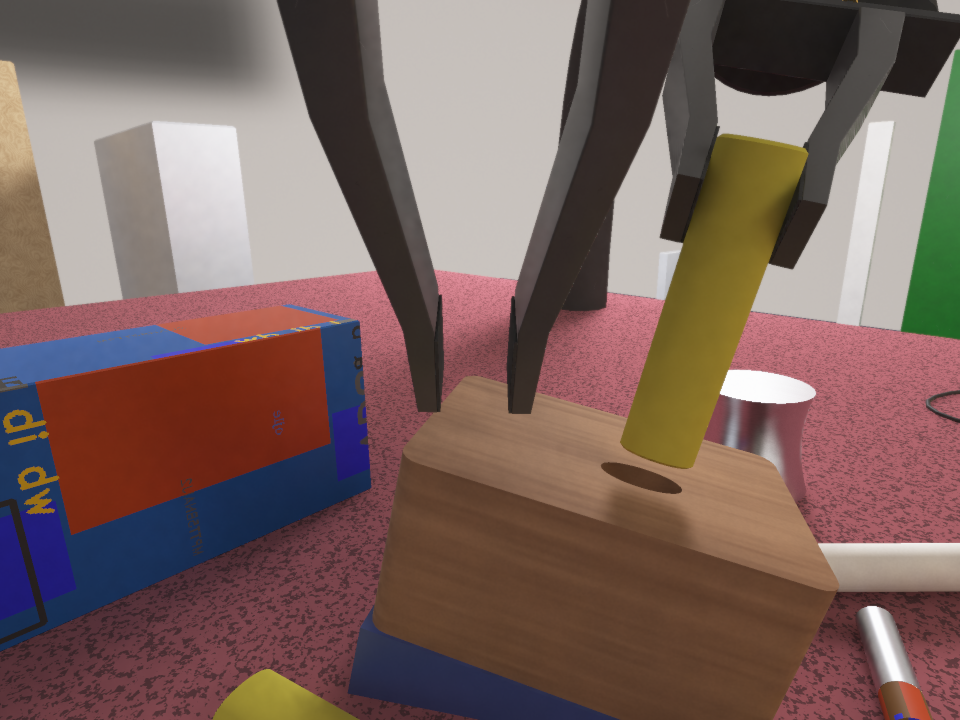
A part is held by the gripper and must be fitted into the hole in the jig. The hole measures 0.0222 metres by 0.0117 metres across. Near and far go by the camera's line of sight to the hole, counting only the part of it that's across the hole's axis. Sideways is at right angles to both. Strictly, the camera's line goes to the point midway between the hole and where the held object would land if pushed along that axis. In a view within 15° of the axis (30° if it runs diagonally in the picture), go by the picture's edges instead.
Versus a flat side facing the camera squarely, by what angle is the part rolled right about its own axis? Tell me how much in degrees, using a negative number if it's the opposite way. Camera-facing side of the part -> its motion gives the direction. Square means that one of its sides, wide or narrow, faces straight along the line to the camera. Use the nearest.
+4
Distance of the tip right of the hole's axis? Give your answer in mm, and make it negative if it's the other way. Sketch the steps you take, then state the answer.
Tip at (655, 456), hole at (640, 477)
Gap along the axis ≈ 6.7 mm
Pushed straight in, it lands at (647, 478)
Its miss has a component of 6.5 px right
Scale that way ≈ 3.88 px/mm
Offset = 6.5 / 3.88 = 1.7 mm
Answer: +1.7
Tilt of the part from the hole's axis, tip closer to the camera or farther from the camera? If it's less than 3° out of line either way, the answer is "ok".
ok
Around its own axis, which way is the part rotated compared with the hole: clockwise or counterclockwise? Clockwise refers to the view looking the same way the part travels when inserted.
Clockwise
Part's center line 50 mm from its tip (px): (717, 275)
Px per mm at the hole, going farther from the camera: 1.6
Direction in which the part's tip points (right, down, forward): [-0.20, 0.93, 0.32]
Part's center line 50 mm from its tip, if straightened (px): (717, 275)
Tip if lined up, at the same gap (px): (648, 456)
